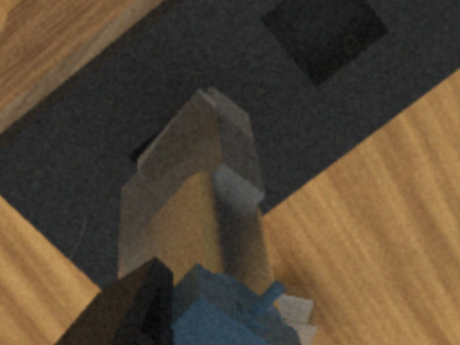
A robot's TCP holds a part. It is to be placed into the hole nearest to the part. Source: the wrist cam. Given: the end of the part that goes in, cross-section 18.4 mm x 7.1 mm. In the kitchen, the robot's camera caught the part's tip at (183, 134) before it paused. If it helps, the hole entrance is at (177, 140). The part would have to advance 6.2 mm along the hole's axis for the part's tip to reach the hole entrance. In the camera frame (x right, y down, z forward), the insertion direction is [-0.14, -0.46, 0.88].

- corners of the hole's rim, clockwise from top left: (126, 155), (202, 96), (228, 125), (153, 183)
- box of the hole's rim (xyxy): [126, 96, 228, 183]
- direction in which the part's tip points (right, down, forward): [-0.14, -0.46, 0.88]
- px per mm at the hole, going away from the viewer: 4.7
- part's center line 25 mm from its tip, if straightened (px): (187, 191)
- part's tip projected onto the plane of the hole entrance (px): (182, 121)
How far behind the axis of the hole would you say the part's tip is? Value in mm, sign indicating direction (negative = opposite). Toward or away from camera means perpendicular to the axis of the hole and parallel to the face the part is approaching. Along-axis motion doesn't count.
-3.9
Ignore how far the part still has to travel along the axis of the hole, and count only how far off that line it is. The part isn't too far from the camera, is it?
No, it isn't.
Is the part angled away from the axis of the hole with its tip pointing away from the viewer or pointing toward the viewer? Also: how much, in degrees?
0 degrees
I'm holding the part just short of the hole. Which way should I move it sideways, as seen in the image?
Left.
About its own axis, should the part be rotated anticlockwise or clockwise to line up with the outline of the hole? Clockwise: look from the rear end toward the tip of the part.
clockwise
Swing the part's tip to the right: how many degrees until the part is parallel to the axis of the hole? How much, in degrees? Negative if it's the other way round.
0
